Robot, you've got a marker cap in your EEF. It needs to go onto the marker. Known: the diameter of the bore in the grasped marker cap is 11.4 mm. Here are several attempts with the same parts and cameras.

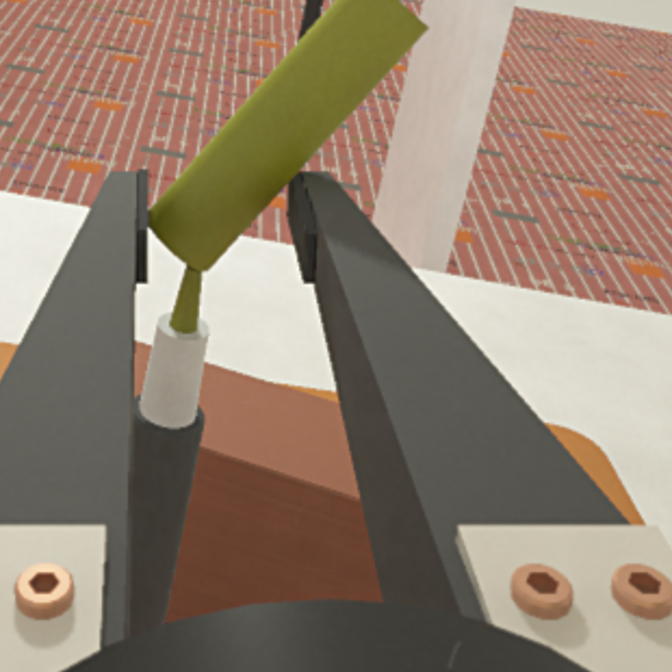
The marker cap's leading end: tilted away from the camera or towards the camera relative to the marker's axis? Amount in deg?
10 deg towards
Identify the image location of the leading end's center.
(175, 243)

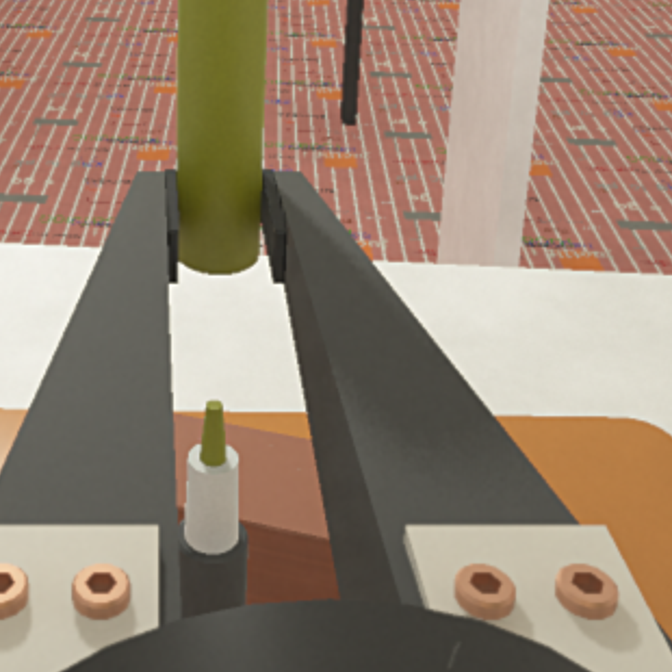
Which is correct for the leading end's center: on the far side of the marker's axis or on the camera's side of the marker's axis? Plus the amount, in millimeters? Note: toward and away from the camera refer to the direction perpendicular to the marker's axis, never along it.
0.0 mm
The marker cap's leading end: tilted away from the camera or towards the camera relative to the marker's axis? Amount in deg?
0 deg
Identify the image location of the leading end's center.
(217, 255)

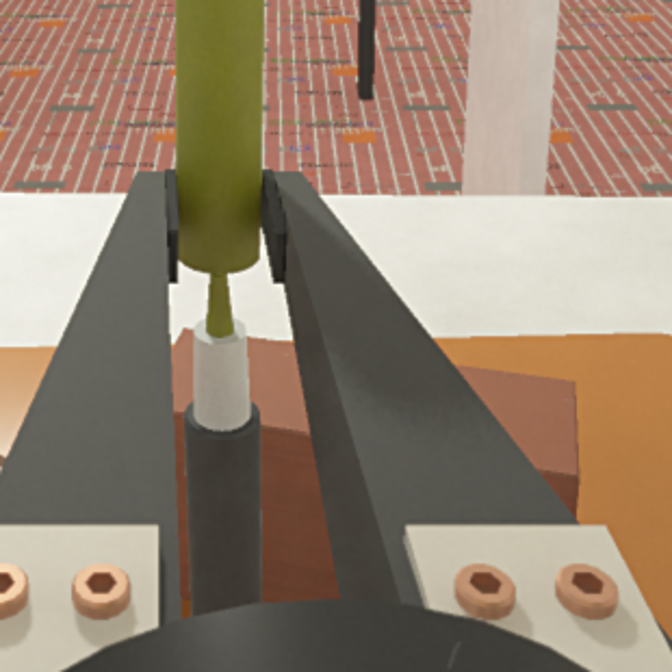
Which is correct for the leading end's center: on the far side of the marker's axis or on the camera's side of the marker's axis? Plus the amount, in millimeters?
0.7 mm to the far side
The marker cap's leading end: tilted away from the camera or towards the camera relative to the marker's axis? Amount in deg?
3 deg towards
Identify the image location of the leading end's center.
(218, 256)

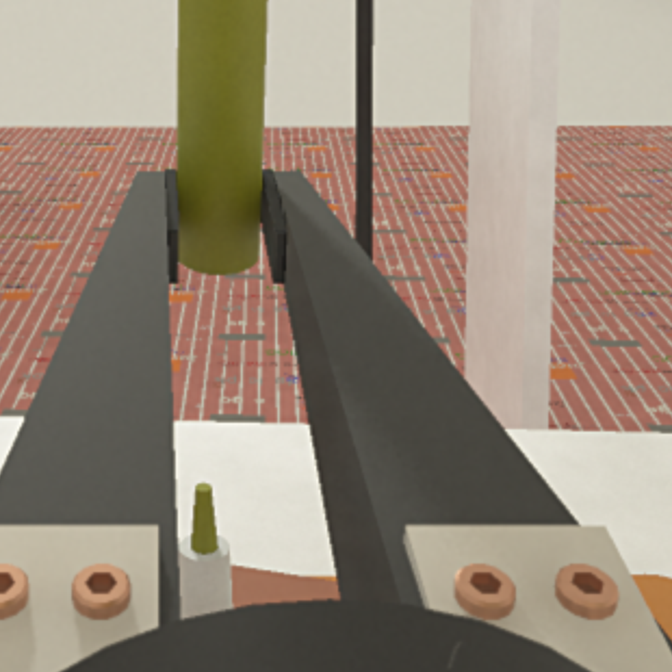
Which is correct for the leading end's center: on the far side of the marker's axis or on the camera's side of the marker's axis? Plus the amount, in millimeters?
2.3 mm to the camera's side
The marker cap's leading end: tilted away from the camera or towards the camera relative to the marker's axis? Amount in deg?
10 deg away
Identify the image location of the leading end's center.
(217, 255)

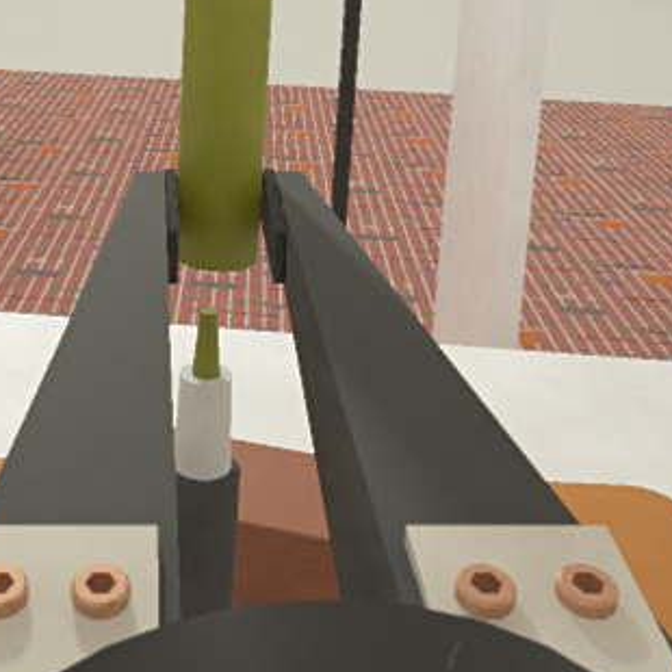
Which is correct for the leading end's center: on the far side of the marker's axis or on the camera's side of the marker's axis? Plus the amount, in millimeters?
0.0 mm
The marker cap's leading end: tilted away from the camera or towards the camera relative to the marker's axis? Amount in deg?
0 deg
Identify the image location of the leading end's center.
(215, 257)

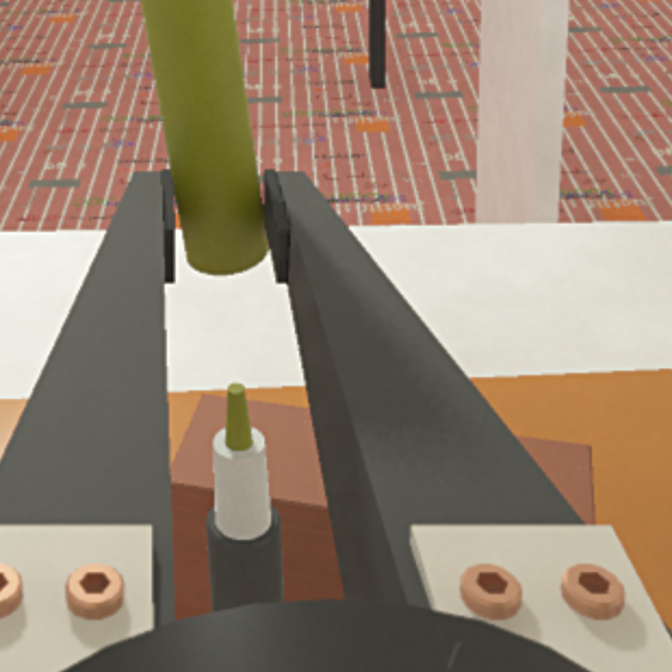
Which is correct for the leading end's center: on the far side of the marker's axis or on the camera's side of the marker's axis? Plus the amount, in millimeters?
4.7 mm to the far side
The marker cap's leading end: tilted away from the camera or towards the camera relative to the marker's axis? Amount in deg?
2 deg away
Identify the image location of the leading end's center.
(227, 253)

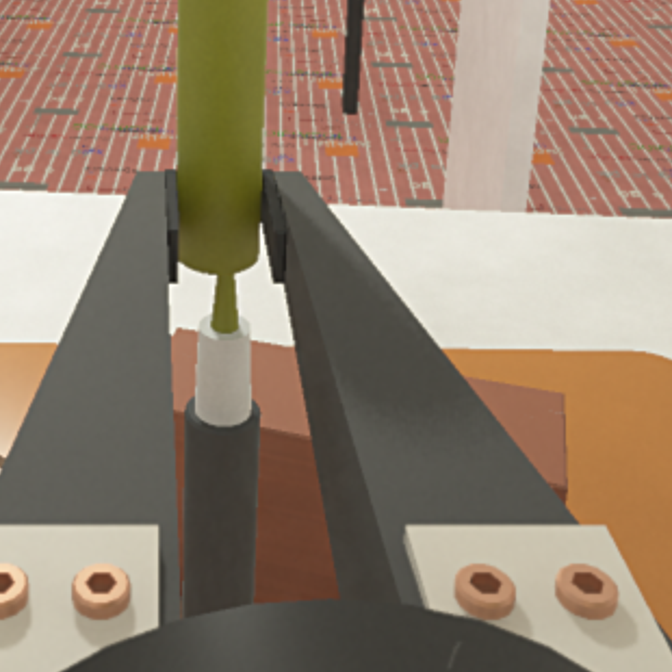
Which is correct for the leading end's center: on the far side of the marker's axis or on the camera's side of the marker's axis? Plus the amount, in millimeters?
1.0 mm to the camera's side
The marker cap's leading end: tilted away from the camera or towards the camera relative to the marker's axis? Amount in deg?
0 deg
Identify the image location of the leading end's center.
(217, 255)

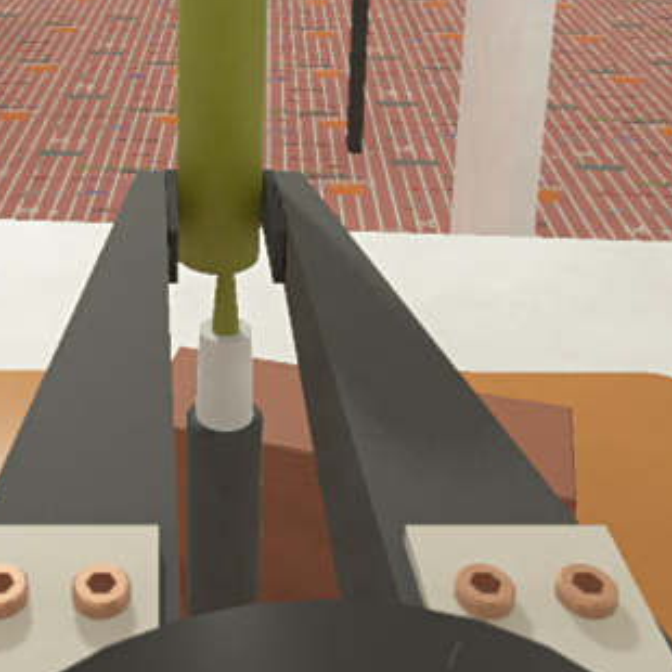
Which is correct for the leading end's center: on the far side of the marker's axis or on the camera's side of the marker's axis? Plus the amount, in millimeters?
0.1 mm to the camera's side
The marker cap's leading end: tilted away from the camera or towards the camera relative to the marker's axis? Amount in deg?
2 deg away
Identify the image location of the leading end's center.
(217, 255)
